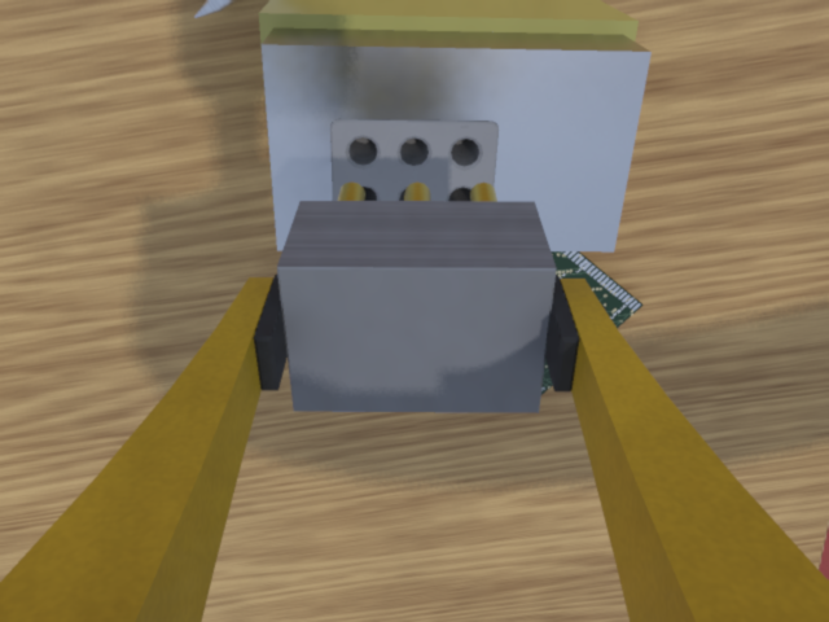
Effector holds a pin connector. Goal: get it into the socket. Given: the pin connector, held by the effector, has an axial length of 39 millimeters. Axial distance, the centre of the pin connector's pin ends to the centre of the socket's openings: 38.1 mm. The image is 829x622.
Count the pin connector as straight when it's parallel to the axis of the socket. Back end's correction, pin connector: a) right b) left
a
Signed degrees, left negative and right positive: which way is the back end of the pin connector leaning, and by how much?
-3°
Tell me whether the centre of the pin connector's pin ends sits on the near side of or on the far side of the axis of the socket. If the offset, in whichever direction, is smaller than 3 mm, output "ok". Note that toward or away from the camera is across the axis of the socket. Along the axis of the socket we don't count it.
Near side
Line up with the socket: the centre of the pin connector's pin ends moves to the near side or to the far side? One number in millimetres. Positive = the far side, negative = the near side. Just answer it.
5.2
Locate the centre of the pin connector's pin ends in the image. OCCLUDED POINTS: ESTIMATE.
(417, 223)
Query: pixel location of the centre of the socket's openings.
(413, 177)
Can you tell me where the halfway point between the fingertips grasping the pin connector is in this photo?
(416, 298)
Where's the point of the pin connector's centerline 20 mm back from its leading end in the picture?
(416, 277)
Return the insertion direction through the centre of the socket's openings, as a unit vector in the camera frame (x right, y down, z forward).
[-0.04, -0.50, 0.86]
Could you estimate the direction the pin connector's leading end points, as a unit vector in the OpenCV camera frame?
[0.01, -0.53, 0.85]
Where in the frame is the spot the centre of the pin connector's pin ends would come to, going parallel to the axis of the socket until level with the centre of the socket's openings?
(409, 156)
